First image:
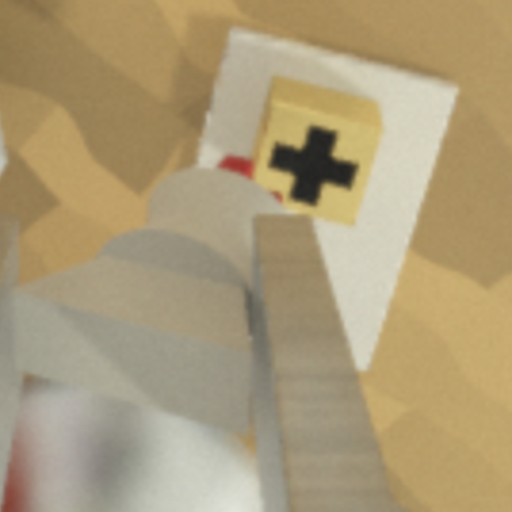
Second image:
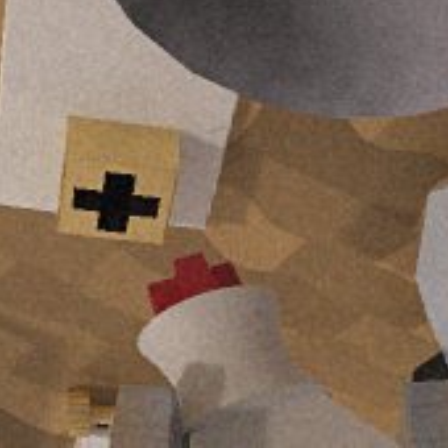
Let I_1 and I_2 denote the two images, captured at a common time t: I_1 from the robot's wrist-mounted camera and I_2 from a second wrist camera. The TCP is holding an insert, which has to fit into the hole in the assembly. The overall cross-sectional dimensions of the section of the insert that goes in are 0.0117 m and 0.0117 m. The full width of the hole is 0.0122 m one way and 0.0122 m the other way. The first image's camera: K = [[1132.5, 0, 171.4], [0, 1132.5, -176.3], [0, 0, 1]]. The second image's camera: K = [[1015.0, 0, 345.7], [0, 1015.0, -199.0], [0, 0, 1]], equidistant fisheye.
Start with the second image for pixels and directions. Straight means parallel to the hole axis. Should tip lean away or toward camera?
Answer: away
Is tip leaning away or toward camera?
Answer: toward
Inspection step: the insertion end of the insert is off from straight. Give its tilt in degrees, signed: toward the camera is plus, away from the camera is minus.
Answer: 2°
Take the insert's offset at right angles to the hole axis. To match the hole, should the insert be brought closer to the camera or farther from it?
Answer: Closer
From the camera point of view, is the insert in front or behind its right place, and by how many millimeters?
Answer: Behind, 1.6 mm
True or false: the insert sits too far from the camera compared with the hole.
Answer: True
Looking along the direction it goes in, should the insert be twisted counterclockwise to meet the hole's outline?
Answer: No.
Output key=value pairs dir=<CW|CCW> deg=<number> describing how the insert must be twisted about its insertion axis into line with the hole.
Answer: dir=CW deg=13
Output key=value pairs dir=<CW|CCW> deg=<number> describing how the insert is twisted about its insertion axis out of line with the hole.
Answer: dir=CCW deg=13
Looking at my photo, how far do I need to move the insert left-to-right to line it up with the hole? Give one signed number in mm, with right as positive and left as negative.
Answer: -9.8 mm
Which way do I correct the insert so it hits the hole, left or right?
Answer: left
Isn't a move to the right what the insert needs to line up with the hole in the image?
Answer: No
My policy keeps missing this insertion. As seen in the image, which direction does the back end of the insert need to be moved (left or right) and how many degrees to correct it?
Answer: Left, 16 degrees
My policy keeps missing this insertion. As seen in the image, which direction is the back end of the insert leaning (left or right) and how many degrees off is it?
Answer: Right, 16 degrees
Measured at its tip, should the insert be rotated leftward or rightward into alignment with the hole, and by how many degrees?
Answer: Rightward, 16°
